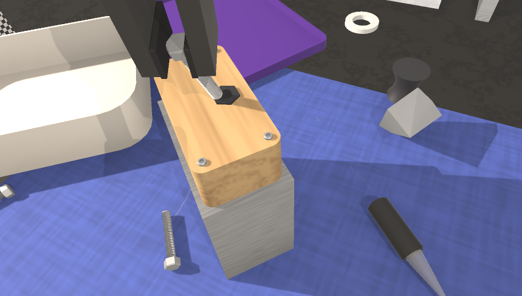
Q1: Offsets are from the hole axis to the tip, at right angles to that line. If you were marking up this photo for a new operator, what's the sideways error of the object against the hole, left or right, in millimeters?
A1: Left, 4.2 mm
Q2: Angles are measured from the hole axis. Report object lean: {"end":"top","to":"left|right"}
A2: {"end":"top","to":"left"}
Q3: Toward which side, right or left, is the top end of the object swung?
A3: left
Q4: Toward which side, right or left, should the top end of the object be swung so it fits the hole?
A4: right
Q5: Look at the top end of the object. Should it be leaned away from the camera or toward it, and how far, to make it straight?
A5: Away from the camera, 15.6 degrees
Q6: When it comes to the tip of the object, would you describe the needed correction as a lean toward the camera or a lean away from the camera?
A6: Toward
